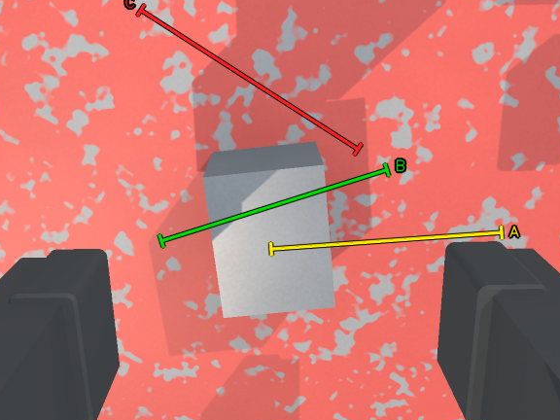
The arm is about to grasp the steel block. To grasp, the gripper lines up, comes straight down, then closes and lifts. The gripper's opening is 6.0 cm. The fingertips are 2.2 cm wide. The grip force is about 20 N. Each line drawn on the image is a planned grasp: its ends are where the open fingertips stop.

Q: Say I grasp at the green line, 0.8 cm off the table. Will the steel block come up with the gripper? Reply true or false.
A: true
